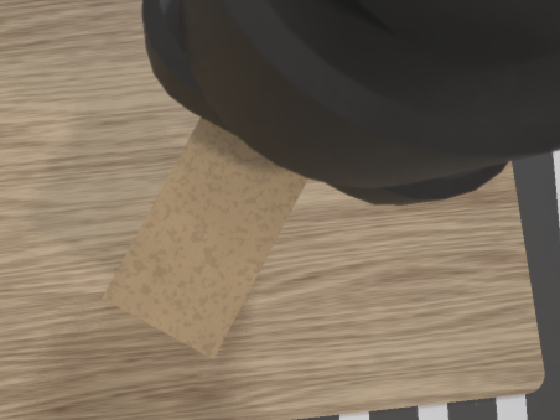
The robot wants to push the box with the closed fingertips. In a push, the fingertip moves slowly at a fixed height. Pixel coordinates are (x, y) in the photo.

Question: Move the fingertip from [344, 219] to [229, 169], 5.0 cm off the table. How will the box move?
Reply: It slides, and turns counterclockwise by about 40° (seen from above).
